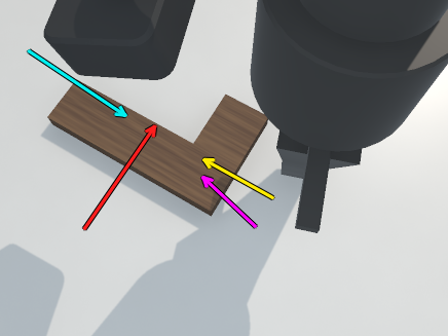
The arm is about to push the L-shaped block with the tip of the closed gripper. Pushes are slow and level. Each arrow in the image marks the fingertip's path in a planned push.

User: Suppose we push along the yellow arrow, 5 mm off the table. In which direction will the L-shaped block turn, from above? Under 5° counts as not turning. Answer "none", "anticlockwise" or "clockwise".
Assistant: none
